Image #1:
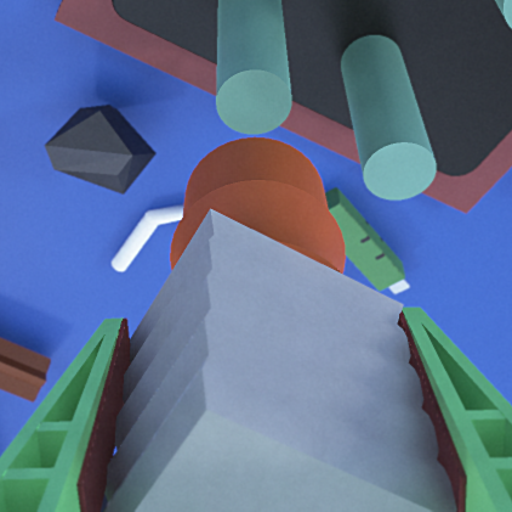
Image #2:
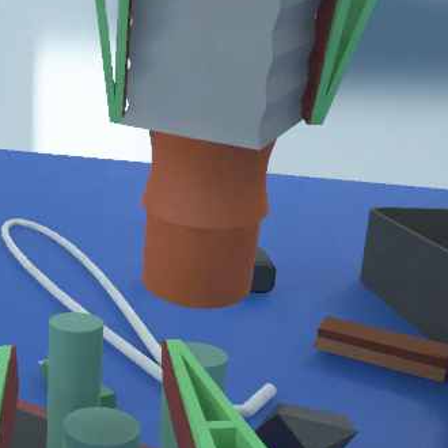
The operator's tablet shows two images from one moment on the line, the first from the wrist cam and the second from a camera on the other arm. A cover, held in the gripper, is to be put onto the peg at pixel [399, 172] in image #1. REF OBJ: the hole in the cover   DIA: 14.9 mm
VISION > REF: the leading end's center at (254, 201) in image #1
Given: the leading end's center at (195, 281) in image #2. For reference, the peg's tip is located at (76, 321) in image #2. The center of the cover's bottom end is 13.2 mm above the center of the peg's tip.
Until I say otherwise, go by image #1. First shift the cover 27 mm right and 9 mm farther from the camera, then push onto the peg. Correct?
No. Swing the cover's rear end 12° farther from the camera, pivoting on its leading end. Then make that move, and guide it straight on.
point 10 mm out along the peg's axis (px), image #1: (408, 204)
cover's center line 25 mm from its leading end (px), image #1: (257, 274)
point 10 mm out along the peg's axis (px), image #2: (77, 284)
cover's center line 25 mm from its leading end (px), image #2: (206, 182)
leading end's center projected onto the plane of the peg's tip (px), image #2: (191, 333)
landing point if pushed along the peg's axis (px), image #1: (252, 158)
